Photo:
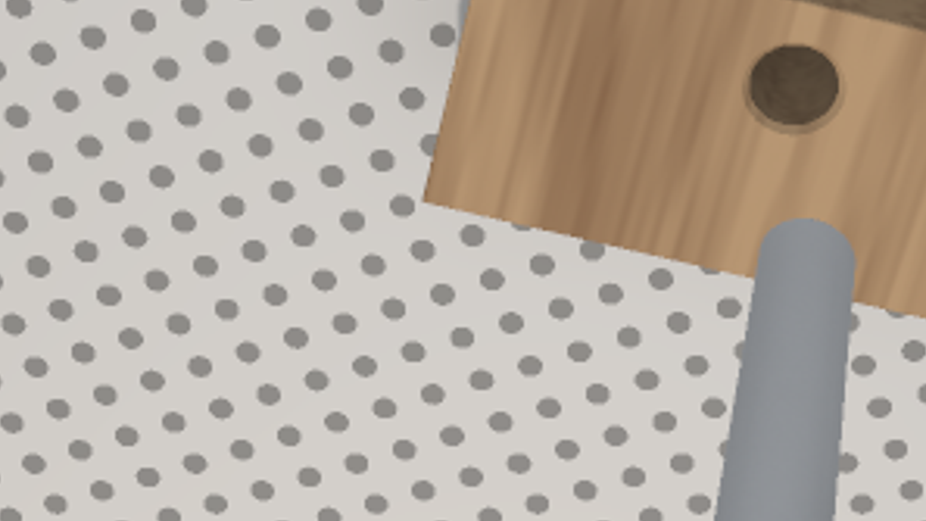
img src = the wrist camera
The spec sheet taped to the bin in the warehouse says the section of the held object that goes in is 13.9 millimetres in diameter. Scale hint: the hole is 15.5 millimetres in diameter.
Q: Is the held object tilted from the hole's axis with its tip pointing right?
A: Yes
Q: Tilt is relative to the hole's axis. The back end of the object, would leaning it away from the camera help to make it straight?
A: No
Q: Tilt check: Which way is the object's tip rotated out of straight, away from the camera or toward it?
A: The tip is rotated 3° toward the camera.
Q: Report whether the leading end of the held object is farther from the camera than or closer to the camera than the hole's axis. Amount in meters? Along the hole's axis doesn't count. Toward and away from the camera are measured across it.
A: 0.001 m farther
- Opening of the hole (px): [794, 88]
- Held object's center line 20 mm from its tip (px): [794, 356]
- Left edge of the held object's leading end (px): [765, 253]
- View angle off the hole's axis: 31°
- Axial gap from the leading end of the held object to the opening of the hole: 0.044 m
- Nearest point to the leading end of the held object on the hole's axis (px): [807, 250]
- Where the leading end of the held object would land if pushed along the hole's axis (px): [794, 92]
